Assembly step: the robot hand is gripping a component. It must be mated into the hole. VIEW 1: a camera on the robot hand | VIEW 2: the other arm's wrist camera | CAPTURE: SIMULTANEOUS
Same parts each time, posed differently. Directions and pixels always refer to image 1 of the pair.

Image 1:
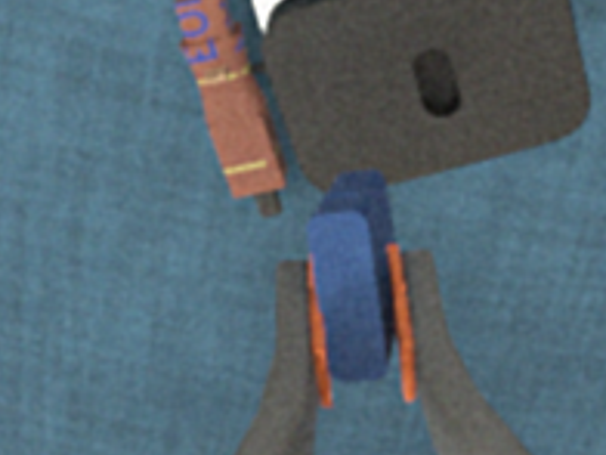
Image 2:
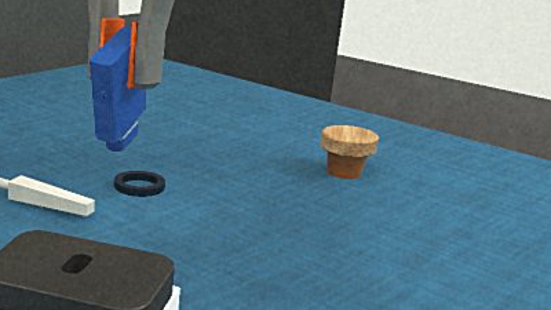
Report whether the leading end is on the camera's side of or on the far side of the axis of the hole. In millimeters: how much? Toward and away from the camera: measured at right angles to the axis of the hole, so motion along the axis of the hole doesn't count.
far side, 2.9 mm
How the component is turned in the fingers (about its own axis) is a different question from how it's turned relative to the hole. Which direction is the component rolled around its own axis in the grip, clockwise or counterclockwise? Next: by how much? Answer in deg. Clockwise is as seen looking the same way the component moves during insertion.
counterclockwise, 3°
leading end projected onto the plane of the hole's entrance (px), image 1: (366, 104)

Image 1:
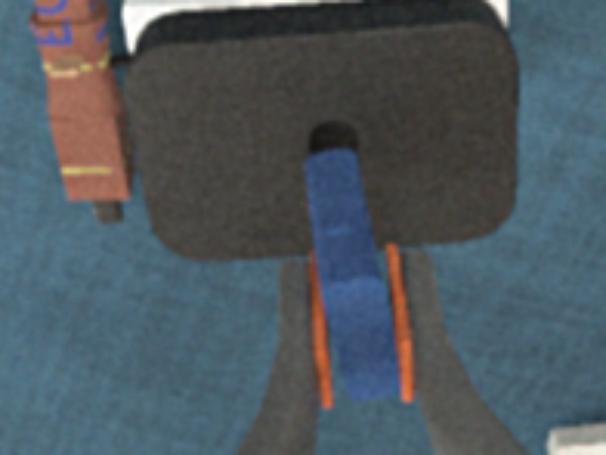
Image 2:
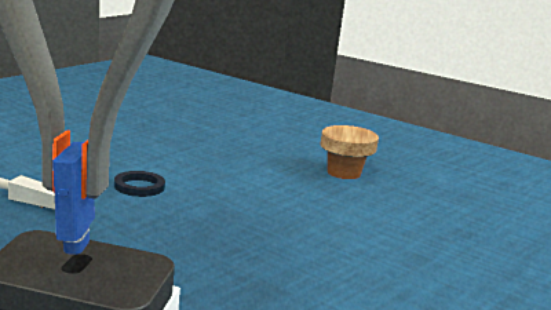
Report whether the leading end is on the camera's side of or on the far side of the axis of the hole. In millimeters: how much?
camera's side, 0.3 mm
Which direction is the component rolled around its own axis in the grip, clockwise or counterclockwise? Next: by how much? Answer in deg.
counterclockwise, 5°
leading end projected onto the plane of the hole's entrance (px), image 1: (335, 159)

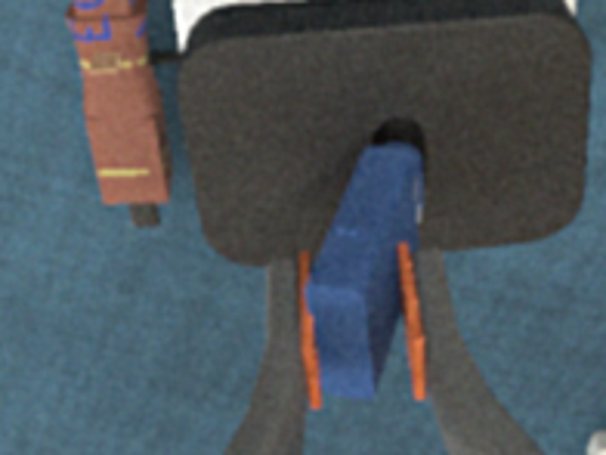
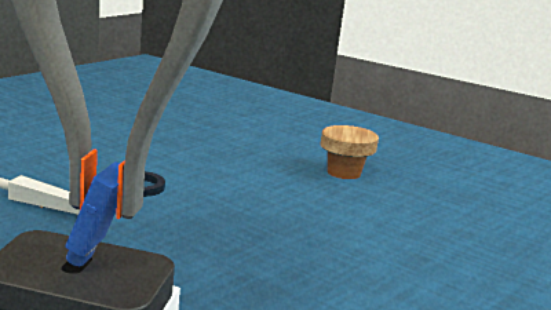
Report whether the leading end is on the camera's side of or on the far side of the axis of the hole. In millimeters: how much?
far side, 2.5 mm
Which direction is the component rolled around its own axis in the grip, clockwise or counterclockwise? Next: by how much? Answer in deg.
counterclockwise, 1°
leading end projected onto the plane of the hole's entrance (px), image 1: (401, 171)

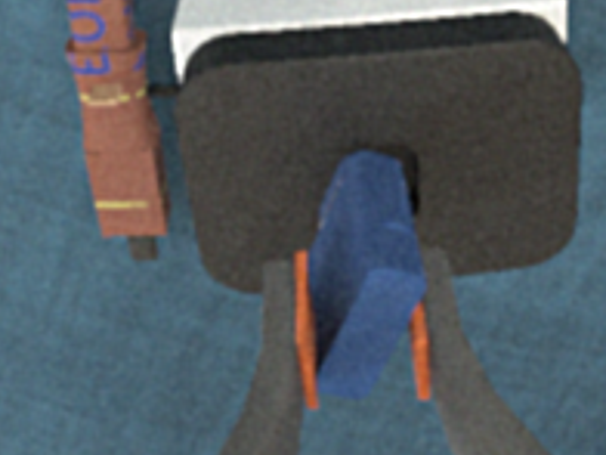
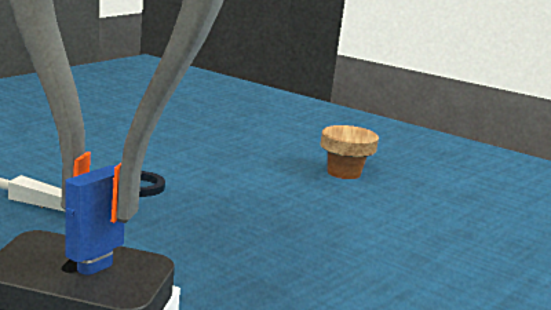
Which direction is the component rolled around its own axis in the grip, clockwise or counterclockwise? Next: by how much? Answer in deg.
clockwise, 25°
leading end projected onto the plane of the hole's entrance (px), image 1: (349, 189)

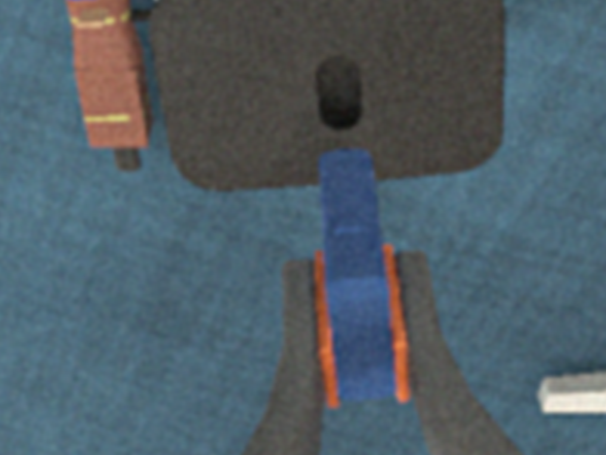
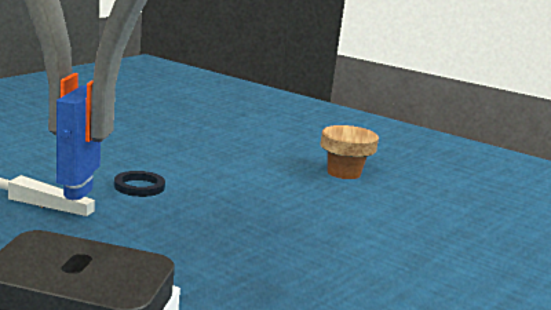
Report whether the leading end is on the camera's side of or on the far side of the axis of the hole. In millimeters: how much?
0.0 mm
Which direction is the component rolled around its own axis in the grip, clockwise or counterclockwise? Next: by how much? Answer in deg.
0°
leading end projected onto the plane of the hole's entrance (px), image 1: (339, 94)

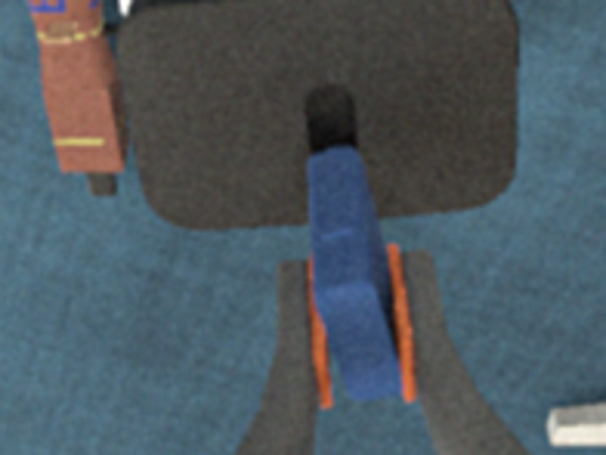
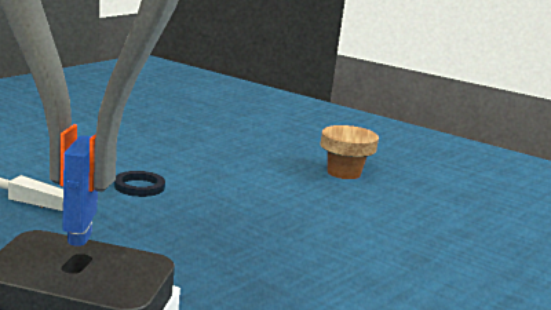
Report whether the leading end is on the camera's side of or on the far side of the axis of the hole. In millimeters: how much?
far side, 6.0 mm
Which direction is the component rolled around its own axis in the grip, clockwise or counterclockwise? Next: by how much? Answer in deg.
counterclockwise, 9°
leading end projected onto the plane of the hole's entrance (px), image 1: (343, 154)
